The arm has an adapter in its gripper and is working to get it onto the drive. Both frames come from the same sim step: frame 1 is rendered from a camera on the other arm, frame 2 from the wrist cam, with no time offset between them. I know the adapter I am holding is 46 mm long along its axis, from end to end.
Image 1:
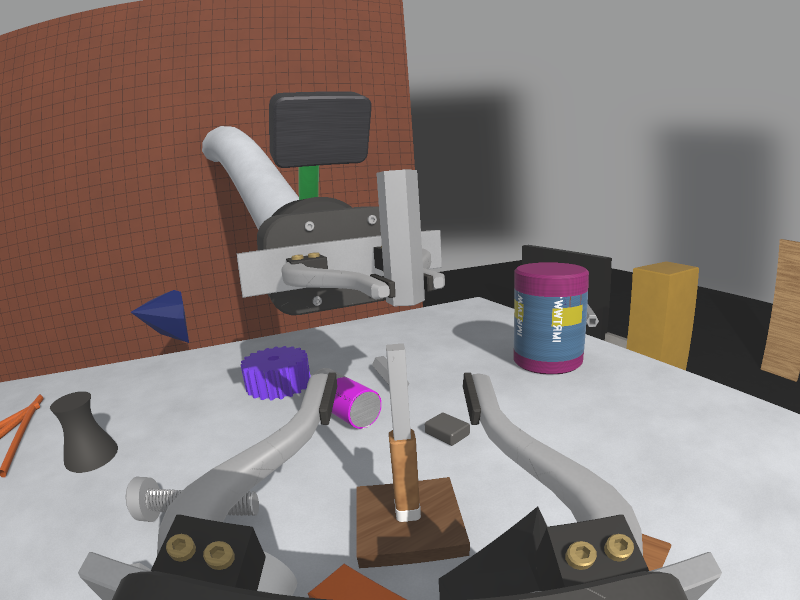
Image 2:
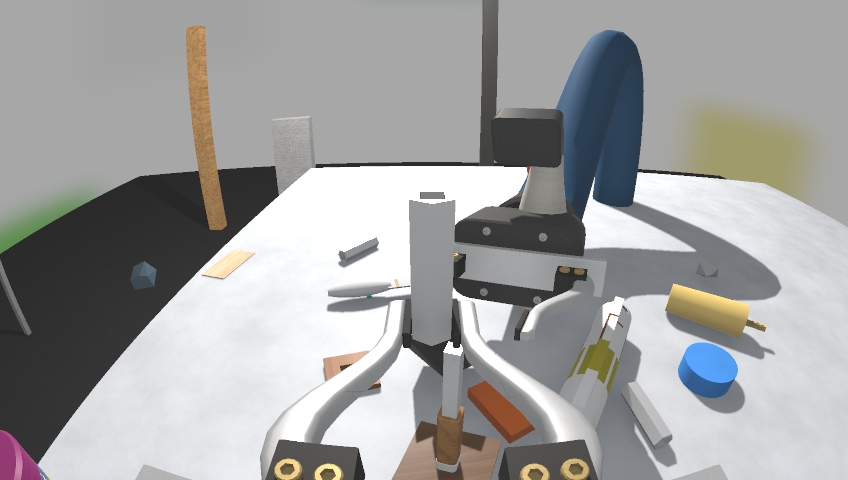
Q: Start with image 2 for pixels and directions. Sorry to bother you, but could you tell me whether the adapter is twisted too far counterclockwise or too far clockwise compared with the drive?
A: Counterclockwise

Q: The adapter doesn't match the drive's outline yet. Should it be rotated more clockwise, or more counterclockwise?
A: It should be rotated more clockwise.

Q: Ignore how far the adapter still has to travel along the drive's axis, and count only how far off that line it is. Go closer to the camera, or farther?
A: Farther.

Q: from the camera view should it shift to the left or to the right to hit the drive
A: to the right

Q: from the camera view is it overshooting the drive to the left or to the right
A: to the left
